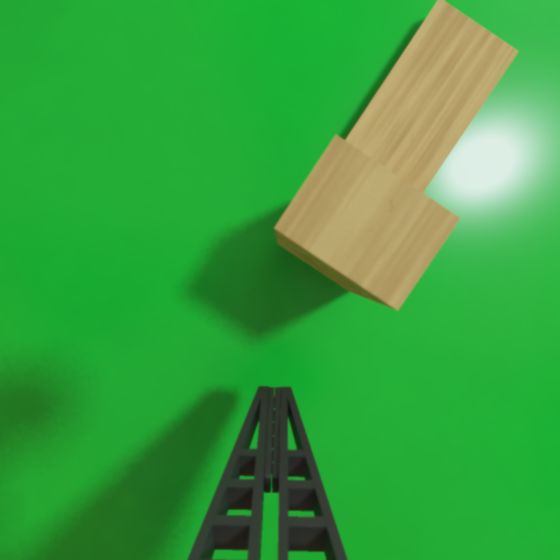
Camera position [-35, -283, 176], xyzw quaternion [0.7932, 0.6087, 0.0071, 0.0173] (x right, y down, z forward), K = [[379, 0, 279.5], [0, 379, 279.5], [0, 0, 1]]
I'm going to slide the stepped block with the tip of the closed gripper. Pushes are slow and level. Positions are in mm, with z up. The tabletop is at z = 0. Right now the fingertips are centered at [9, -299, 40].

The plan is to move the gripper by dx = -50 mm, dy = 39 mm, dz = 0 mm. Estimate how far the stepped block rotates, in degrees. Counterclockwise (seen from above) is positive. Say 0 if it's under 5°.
0

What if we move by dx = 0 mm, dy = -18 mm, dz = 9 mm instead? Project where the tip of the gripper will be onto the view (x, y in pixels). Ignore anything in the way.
[223, 415]

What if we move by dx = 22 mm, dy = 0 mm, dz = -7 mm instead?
[289, 441]

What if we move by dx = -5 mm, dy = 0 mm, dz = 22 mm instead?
[268, 402]

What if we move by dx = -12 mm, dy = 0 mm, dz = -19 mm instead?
[268, 351]

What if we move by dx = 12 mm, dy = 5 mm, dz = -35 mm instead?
[294, 390]
